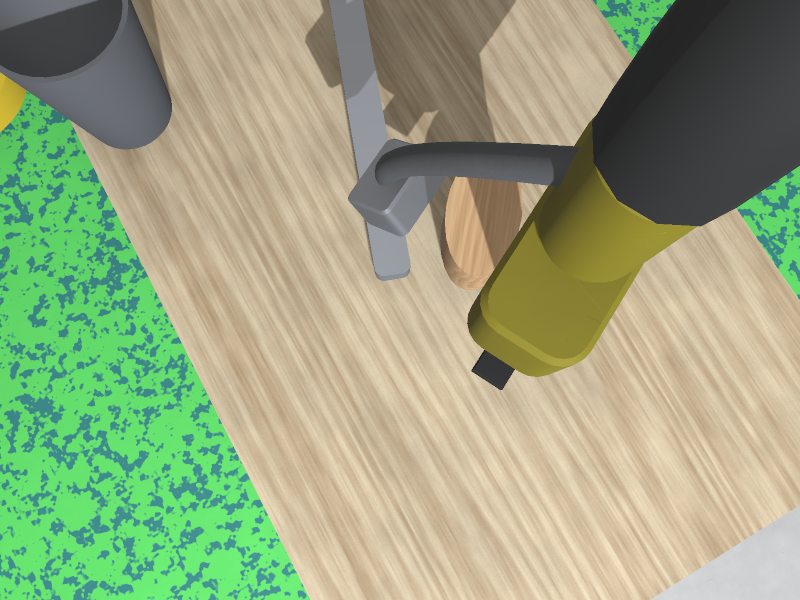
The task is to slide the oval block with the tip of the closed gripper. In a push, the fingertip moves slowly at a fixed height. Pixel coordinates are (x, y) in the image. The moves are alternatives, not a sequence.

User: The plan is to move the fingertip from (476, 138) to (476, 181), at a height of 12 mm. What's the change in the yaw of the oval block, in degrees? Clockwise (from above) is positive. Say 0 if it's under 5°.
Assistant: 0

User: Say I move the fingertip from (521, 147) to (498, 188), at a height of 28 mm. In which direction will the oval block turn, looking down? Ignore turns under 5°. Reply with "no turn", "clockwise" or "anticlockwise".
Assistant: no turn

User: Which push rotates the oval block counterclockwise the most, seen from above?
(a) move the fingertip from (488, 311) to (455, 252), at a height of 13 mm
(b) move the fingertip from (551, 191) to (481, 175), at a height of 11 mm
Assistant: (b)
